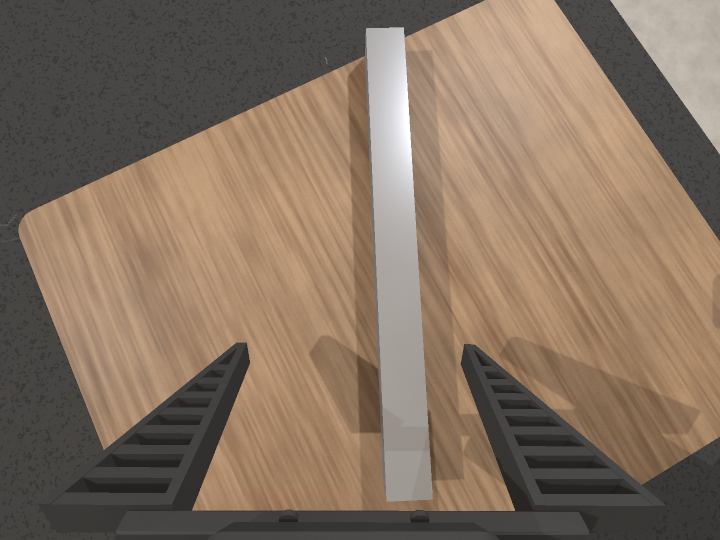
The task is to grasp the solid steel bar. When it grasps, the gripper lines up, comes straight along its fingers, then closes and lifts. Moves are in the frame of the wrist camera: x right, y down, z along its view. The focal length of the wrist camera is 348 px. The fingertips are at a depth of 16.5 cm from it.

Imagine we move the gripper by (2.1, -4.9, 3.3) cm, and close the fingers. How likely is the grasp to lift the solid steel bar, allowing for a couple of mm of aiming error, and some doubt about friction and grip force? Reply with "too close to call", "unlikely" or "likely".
likely
